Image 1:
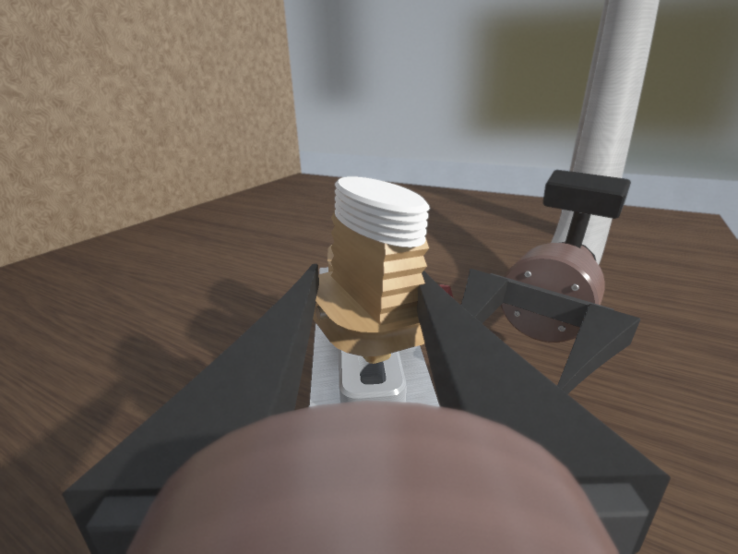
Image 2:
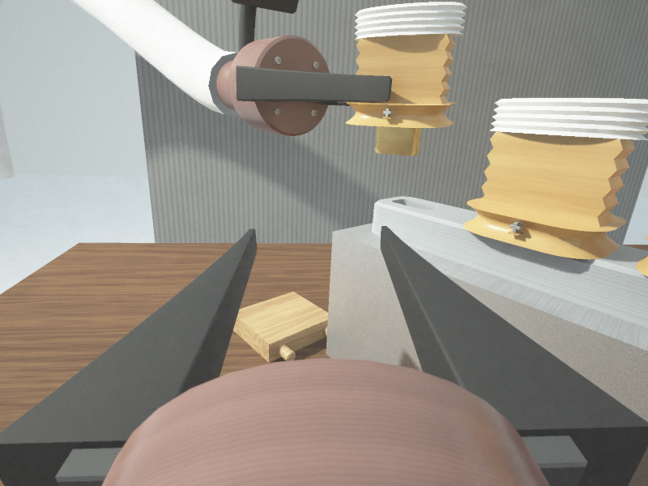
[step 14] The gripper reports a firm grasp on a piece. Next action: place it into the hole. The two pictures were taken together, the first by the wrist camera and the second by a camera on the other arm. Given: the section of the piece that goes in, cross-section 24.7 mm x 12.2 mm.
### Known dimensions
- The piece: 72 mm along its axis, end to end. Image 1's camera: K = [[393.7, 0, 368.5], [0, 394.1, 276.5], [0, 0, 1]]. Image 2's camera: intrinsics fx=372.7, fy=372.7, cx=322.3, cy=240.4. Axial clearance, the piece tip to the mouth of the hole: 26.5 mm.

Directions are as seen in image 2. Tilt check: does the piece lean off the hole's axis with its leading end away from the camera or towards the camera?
away

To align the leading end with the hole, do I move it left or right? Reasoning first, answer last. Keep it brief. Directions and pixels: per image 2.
Leading end at (397, 153), hole at (414, 204)
Gap along the axis ≈ 26.5 mm
Pushed straight in, it lands at (392, 197)
Its miss has a component of 22.3 px left
Scale that way ≈ 1.74 px/mm
Offset = 22.3 / 1.74 = 12.8 mm
So: right

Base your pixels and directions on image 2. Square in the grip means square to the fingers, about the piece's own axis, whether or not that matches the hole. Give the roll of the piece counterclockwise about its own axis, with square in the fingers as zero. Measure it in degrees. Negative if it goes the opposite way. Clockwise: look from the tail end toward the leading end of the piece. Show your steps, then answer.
Across its leading end, its midline runs from (377, 151) to (417, 154)
Square in the fingers, that would run from (382, 150) to (412, 156)
So it's rolled about 27° counterclockwise
So: 27

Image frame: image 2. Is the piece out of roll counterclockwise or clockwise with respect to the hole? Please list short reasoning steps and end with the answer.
Across its leading end, its midline runs from (377, 151) to (417, 154)
Matched to the hole, that would run from (381, 150) to (413, 155)
So it's rolled about 23° counterclockwise
So: counterclockwise

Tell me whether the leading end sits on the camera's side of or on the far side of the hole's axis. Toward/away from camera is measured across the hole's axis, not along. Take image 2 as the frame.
far side

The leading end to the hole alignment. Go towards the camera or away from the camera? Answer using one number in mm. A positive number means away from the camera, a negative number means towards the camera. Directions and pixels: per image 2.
-12.5
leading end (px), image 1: (368, 347)
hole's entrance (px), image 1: (371, 367)
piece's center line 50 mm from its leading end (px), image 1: (374, 244)
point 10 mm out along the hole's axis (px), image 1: (371, 352)
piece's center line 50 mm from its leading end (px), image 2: (404, 57)
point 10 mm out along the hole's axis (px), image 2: (416, 186)
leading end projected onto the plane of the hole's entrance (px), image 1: (370, 391)

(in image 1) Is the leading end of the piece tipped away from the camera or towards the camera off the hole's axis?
towards

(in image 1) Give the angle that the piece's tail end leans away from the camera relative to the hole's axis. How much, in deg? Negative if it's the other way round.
2
